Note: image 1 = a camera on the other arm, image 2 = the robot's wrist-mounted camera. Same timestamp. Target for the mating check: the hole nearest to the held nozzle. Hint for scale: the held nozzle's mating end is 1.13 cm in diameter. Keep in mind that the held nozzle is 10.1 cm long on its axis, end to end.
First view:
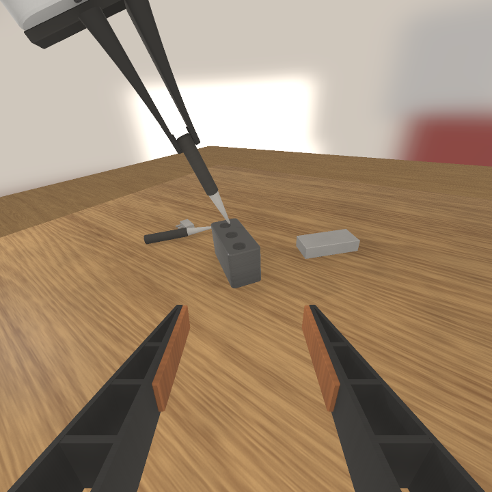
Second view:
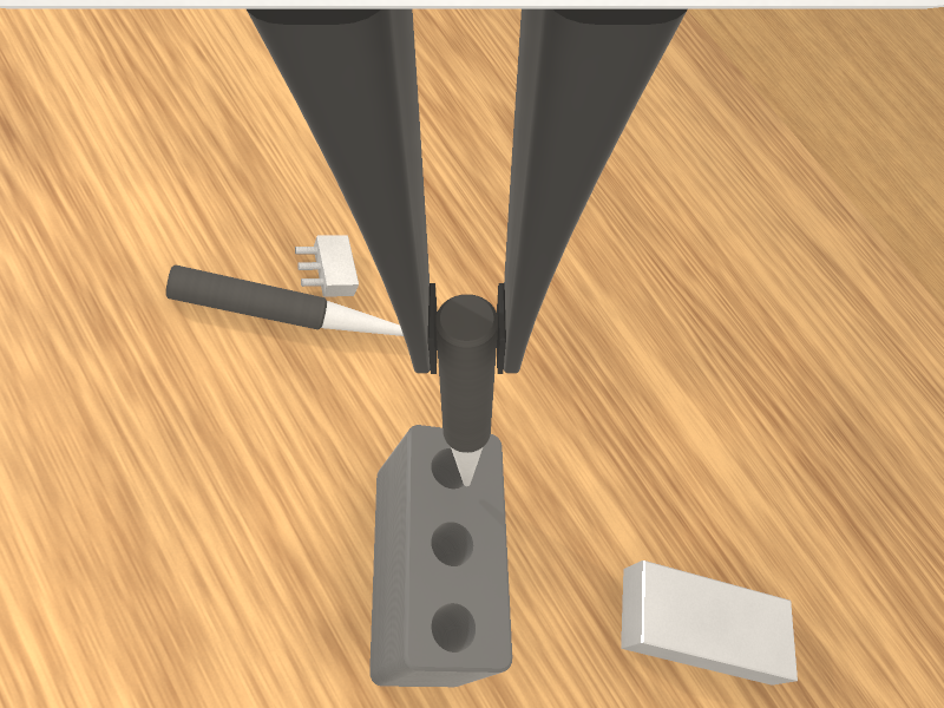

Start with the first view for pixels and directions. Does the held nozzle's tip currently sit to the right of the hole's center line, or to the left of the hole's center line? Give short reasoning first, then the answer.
Tip at (229, 223), hole at (225, 225)
Gap along the axis ≈ 4.7 mm
Pushed straight in, it lands at (229, 226)
Its miss has a component of 4.3 px to the right
Scale that way ≈ 0.85 px/mm
Offset = 4.3 / 0.85 = 5.1 mm
Final answer: Right
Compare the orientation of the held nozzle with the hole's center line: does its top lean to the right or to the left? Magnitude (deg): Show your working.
Tip at (229, 223)
50 mm back along its center line: (209, 185)
If it were straight, that would be at (225, 180)
The difference has a component of 16.2 px to the left
At about 0.97 px/mm, that's 16.2 / 0.97 = 16.7 mm
Its top leans asin(16.7 / 50) = 20° that way, so its tip points to the right
Final answer: Left, 20°
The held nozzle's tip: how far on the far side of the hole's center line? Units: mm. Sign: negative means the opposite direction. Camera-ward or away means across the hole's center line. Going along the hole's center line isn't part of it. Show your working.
The first view: tip at (229, 223), hole at (225, 225)
The second view: tip at (466, 483), hole at (451, 468)
Let g be the gap along the axis, d the offset away from the first view's camera, and s the offset to the right in the first view
s ≈ 5.0 mm
In the first view it looks 1.8 mm out along the axis: 0.89 g + 0.45 d = 1.8
In the second view it looks 0.1 mm out along the axis: 0.47 g + 0.78 d + 0.41 s = 0.1
Solving: g = 4.7 mm, d = -5.3 mm
Final answer: -5.3
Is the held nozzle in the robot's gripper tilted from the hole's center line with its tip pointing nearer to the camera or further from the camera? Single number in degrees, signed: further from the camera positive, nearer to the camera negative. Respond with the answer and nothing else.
5
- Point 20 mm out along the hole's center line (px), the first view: (223, 209)
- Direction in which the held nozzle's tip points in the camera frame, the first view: [0.37, 0.72, 0.59]
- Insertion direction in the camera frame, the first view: [0.05, 0.84, 0.54]
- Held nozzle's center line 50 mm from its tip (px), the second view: (466, 419)
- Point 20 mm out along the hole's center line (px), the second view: (472, 446)
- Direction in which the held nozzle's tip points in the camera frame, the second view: [0.00, 0.49, 0.87]
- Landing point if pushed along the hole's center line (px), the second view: (462, 487)
